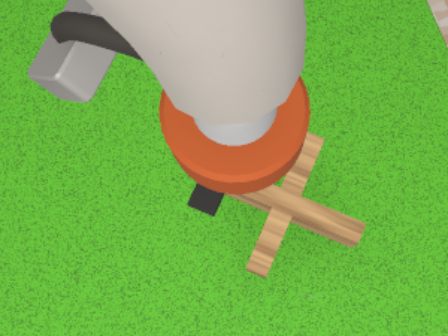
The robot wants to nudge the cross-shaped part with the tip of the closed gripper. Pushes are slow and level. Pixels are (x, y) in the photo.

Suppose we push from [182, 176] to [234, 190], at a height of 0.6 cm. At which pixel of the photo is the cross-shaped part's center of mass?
[285, 205]

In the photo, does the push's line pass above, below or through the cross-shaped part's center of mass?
Through it

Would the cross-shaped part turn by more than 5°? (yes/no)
no
